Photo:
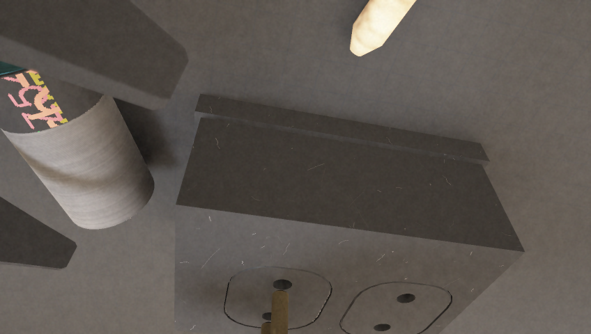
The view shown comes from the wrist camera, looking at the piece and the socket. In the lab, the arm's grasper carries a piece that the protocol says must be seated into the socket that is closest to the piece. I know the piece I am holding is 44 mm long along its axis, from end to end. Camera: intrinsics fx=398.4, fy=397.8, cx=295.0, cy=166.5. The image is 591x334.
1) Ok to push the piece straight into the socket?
Yes. It's lined up and straight, so slide it straight in.
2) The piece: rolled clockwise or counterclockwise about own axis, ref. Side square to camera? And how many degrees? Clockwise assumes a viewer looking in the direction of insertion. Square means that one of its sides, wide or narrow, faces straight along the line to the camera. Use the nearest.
Clockwise, 9°
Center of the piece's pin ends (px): (274, 309)
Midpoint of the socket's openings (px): (276, 301)
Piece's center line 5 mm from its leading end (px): (273, 326)
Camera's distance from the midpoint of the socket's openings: 12.1 cm
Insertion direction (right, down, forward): [0.00, -0.69, 0.73]
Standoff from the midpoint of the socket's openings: 2.5 mm
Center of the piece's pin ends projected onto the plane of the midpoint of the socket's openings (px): (274, 301)
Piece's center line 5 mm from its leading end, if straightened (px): (273, 326)
